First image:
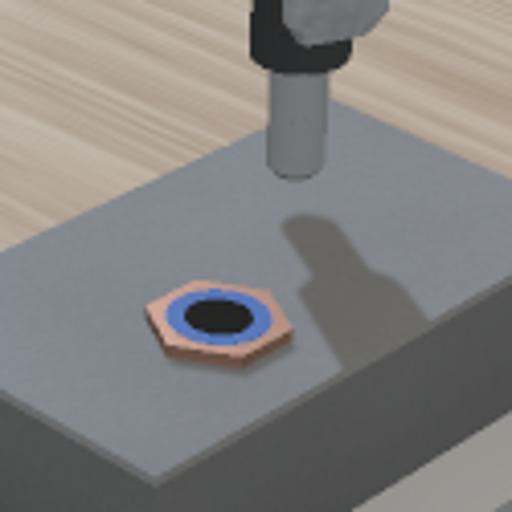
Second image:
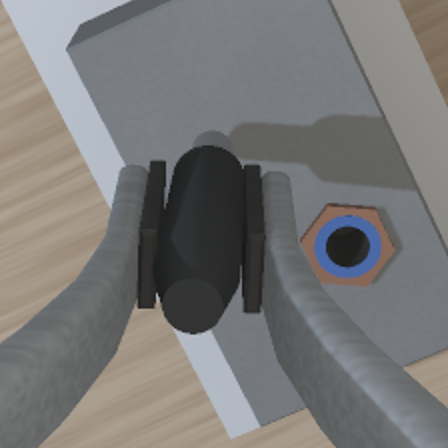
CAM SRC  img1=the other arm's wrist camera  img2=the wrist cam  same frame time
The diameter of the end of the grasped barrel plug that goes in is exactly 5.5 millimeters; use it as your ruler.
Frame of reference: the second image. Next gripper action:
Tilt the grasped barrel plug's tail end 2° to the right, pivoting on its tip. Move the grasped barrel plug 1.65 cm to the right and 1.75 cm away from the viewer. Then guide it straight in.
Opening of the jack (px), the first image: (218, 317)
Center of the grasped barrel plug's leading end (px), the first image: (295, 171)
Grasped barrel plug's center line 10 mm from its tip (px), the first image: (299, 65)
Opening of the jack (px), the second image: (347, 246)
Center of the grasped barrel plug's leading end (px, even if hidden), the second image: (212, 147)
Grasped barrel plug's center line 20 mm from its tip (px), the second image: (204, 209)
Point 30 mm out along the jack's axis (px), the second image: (377, 360)
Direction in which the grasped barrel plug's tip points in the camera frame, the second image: [0.05, -0.21, 0.98]
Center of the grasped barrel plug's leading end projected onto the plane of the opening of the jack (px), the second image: (213, 142)
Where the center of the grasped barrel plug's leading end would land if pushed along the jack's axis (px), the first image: (293, 192)
